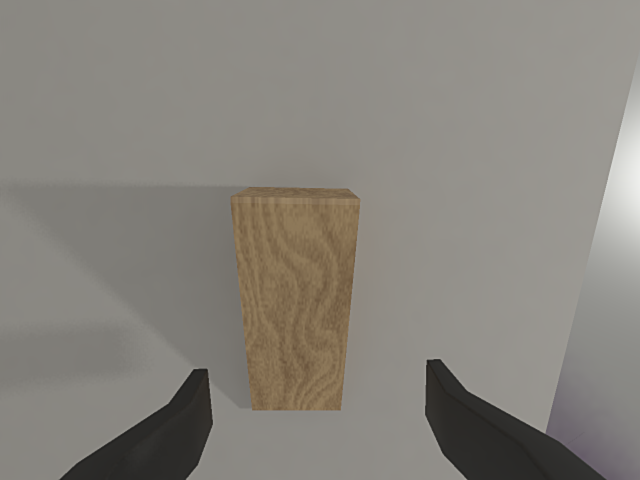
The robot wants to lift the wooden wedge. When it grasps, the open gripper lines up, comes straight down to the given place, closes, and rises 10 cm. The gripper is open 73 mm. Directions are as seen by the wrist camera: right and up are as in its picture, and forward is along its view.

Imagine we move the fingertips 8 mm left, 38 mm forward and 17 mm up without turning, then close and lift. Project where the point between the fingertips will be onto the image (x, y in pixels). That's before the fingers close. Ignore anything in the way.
(299, 320)

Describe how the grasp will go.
It's held firmly, and lifts cleanly.

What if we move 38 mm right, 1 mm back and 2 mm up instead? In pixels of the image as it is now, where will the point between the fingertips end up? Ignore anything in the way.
(431, 387)
